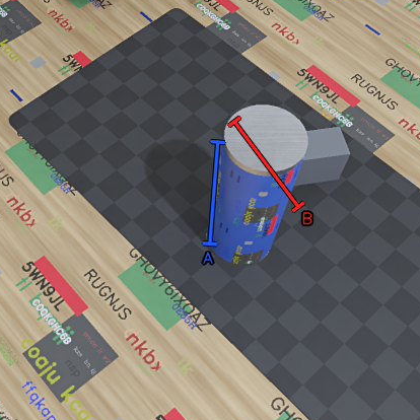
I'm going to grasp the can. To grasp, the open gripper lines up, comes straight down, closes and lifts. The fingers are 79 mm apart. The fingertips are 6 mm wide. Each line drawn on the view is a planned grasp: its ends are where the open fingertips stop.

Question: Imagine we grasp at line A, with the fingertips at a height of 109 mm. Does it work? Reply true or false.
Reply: false
